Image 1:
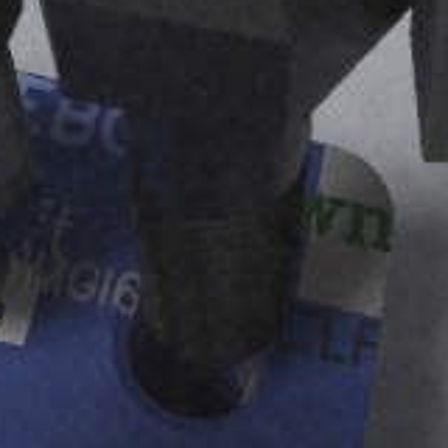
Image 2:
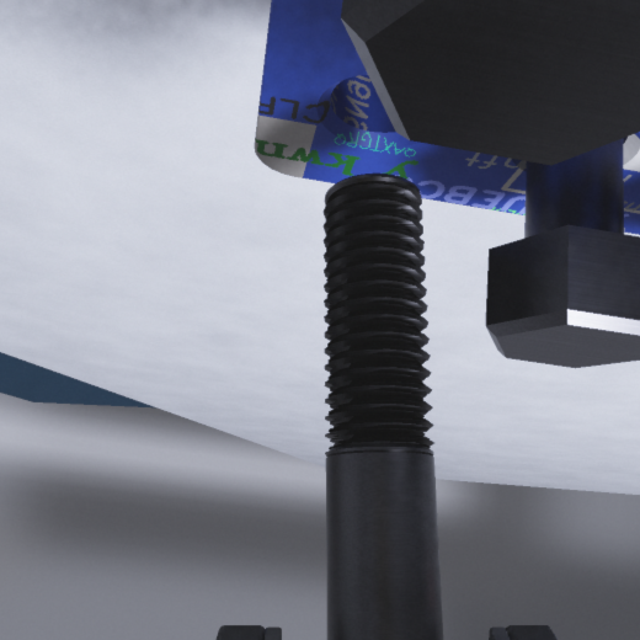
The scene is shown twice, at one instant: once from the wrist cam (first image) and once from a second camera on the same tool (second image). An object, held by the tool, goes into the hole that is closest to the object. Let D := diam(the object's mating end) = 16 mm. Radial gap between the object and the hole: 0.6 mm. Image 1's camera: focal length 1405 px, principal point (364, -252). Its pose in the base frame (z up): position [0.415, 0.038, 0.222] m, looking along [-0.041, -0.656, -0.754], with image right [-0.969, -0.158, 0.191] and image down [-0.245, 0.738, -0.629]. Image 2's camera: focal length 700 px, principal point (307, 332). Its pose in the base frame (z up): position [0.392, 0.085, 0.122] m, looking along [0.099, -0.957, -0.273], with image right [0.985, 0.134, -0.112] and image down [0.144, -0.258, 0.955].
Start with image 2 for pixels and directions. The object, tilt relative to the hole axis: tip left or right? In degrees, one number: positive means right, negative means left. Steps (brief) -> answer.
Tip at (372, 195)
50 mm back along its center line: (381, 517)
If it were straight, that would be at (341, 514)
The difference has a component of 39.9 px right
At about 7.13 px/mm, that's 39.9 / 7.13 = 5.6 mm
Its rear end leans asin(5.6 / 50) = 6° that way, so its tip points left
So: -6
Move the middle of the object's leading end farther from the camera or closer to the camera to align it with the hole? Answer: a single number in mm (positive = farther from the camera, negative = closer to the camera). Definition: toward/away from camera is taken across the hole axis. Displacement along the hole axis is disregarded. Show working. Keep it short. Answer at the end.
Image 2: tip at (372, 195), hole at (379, 114)
Image 1: tip at (218, 294), hole at (204, 334)
Let g be the gap along the axis, d the offset away from image 2's camera, and s the offset to the right in image 2
s ≈ 0.0 mm
In image 2 it looks 12.5 mm out along the axis: 0.83 g + 0.55 d = 12.5
In image 1 it looks 4.2 mm out along the axis: 0.3 g + 0.92 d - 0.26 s = 4.2
Solving: g = 15.4 mm, d = -0.4 mm
So: +0.4
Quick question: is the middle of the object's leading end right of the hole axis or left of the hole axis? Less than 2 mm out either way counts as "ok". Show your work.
Tip at (372, 195), hole at (379, 114)
Gap along the axis ≈ 15.3 mm
Pushed straight in, it lands at (380, 112)
Its miss has a component of 0.0 px right
Scale that way ≈ 6.0 px/mm
Offset = 0.0 / 6.0 = 0.0 mm
So: ok
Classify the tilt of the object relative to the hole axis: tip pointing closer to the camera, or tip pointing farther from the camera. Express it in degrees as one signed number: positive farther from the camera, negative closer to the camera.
0
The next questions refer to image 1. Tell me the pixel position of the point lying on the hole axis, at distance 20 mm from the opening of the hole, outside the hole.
(224, 274)
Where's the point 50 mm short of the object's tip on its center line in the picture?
(219, 84)
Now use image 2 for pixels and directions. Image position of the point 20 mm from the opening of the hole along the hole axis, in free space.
(369, 223)
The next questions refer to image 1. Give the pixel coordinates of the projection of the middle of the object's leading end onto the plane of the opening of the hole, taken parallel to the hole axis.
(203, 338)
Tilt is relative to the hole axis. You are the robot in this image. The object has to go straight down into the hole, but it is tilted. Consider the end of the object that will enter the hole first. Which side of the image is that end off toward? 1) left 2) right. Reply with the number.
2
